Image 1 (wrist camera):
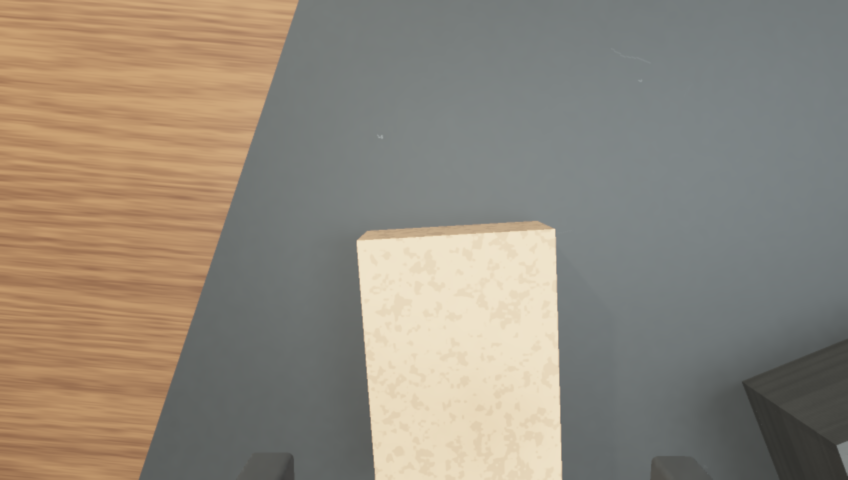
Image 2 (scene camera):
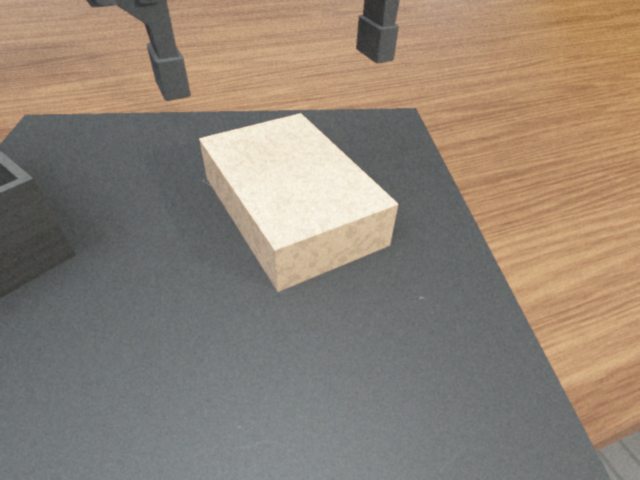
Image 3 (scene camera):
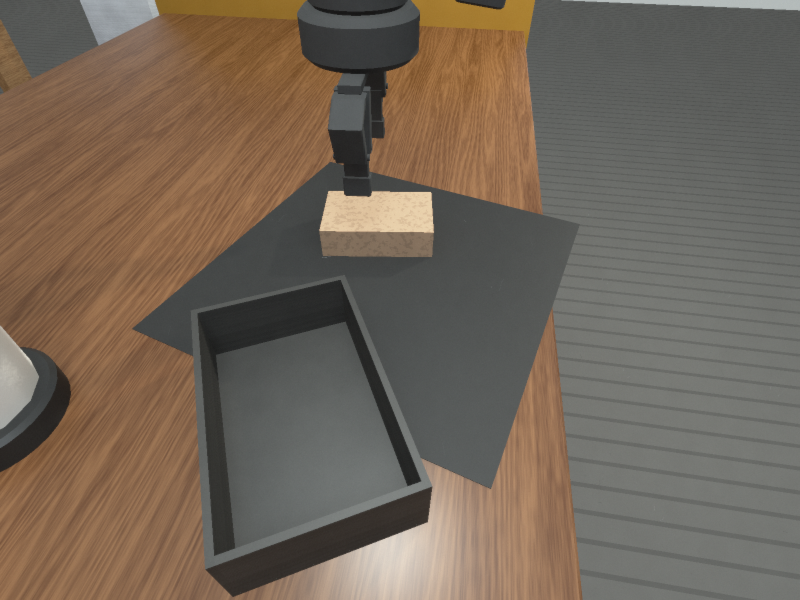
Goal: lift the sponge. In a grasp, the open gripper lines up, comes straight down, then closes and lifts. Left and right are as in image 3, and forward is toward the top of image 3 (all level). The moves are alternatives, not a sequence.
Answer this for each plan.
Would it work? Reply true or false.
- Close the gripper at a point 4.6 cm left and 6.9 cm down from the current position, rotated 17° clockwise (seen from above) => false
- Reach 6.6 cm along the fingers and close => true
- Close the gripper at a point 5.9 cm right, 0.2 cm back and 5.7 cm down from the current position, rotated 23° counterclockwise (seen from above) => false
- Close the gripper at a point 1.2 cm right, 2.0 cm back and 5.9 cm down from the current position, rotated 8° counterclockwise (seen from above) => false
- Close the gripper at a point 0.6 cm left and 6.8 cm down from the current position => true
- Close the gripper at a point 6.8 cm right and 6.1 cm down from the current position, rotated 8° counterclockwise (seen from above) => false
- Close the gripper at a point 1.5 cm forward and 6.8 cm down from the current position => false
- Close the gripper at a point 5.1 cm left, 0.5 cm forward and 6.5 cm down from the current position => false
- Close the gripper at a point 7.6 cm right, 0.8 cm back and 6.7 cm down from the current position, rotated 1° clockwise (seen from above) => false
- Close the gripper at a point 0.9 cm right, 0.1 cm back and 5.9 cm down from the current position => true
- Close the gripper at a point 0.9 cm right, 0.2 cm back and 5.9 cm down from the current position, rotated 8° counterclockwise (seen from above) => true
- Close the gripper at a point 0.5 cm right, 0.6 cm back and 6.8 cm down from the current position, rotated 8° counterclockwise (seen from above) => true
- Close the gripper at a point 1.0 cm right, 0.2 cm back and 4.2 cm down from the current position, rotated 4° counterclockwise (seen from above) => false
